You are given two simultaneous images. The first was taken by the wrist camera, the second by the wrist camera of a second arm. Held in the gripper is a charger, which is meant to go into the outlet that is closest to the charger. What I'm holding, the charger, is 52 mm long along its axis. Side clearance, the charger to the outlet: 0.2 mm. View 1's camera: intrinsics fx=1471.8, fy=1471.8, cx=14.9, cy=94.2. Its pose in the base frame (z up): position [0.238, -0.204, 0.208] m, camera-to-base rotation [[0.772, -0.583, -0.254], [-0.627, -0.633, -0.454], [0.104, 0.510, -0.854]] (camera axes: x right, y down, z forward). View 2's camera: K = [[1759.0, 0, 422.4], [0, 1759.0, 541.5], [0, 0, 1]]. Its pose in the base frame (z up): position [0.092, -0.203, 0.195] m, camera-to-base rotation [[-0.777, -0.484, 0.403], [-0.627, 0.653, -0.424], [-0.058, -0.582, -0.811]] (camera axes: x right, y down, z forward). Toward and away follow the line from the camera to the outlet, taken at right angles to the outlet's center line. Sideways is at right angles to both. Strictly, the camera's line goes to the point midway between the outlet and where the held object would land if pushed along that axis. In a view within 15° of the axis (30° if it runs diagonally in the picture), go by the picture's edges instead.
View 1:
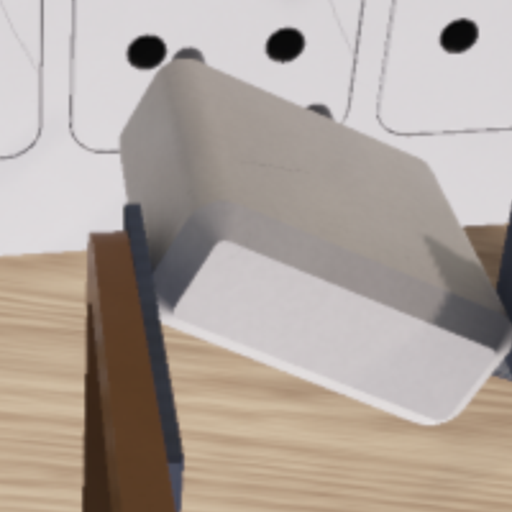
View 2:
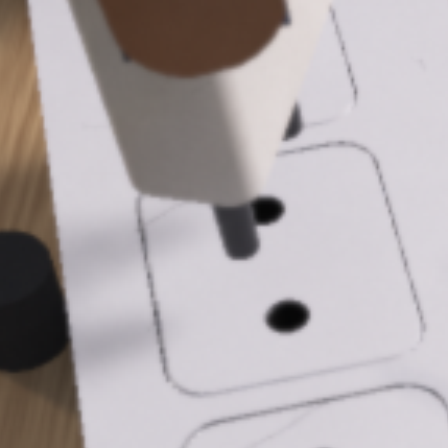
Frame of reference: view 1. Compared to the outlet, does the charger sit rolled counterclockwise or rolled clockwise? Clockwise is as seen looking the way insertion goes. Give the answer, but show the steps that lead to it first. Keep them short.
Across its tip, its midline runs from x=243, y=101 to x=260, y=75
Matched to the outlet, that would run from x=250, y=102 to x=253, y=74
So it's rolled about 26° clockwise
Final answer: clockwise
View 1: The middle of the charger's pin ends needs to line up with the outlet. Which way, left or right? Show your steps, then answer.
Tip at x=251, y=88, outlet at x=216, y=48
Gap along the axis ≈ 10.0 mm
Pushed straight in, it lands at x=233, y=50
Its miss has a component of 15.1 px right
Scale that way ≈ 7.49 px/mm
Offset = 15.1 / 7.49 = 2.0 mm
Final answer: left
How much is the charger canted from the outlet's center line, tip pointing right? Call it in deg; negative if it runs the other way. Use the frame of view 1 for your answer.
3
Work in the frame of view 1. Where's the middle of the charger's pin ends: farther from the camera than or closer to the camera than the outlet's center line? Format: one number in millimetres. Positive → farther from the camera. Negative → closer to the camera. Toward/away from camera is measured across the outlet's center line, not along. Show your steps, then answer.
View 1: tip at x=251, y=88, outlet at x=216, y=48
View 2: tip at x=265, y=188, outlet at x=275, y=262
Let g be the gap along the axis, d the offset away from view 1's camera, and s the offset to the right in view 1
s ≈ 2.0 mm
In view 1 it looks 6.6 mm out along the axis: 0.53 g + 0.85 d - 0.01 s = 6.6
In view 2 it looks 0.4 mm across the axis (right is positive): 0.89 d - 0.46 s = 0.4
Solving: g = 10.1 mm, d = 1.5 mm
Final answer: 1.5
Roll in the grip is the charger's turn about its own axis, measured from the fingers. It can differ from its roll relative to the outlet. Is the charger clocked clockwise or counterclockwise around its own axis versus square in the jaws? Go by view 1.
clockwise
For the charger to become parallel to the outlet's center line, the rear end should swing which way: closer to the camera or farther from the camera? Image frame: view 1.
farther
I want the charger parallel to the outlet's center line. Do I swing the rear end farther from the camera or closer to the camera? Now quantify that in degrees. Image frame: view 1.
farther, 5 degrees
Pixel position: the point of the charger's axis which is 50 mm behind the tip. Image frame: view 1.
x=332, y=321
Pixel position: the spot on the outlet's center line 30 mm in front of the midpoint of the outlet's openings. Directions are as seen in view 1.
x=272, y=172
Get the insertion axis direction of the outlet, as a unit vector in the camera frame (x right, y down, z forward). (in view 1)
[-0.10, -0.51, 0.85]
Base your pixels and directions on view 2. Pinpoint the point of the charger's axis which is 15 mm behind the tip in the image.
x=242, y=99
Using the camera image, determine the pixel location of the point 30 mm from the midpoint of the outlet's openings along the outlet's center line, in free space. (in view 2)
x=240, y=70
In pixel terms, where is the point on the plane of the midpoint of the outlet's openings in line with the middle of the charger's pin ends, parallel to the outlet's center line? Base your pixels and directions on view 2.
x=275, y=247
